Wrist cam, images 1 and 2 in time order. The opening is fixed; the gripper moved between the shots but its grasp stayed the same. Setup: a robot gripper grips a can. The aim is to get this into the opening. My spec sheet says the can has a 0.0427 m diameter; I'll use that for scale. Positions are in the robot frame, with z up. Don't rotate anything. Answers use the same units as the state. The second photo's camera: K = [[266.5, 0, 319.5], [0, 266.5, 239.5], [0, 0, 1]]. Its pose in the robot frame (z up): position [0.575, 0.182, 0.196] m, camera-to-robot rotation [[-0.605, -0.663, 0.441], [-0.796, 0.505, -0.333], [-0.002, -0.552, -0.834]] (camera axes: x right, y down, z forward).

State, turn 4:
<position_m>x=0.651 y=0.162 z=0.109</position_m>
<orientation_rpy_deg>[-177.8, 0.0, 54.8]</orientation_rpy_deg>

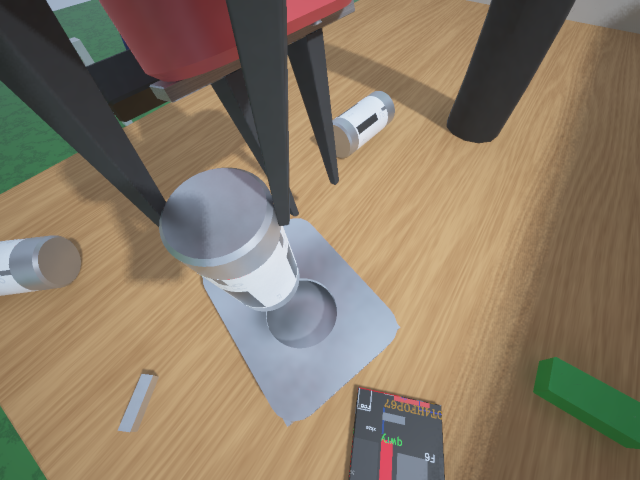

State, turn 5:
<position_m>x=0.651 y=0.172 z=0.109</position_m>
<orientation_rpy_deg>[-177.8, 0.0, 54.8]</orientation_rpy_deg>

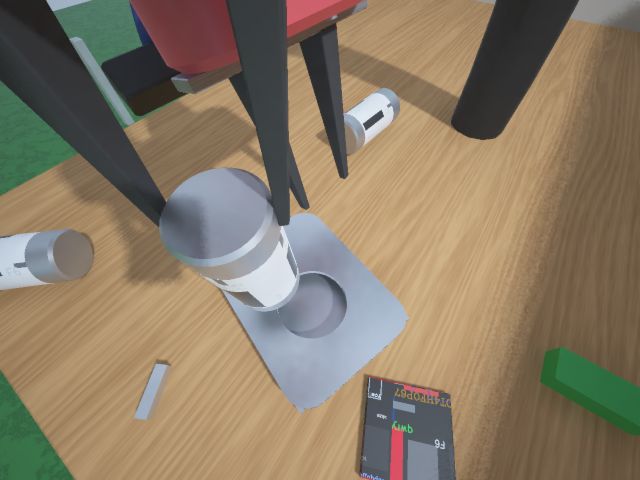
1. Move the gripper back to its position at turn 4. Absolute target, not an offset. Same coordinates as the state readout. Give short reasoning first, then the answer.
Now at x=0.651 y=0.172 z=0.109
Move by x=0.000 y=-0.010 z=0.000
x: 0.651 + 0.000 = 0.651
y: 0.172 - 0.010 = 0.162
z: 0.109 + 0.000 = 0.109
So: x=0.651 y=0.162 z=0.109
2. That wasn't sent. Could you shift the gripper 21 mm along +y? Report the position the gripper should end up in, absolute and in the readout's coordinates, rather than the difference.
x=0.651 y=0.193 z=0.109
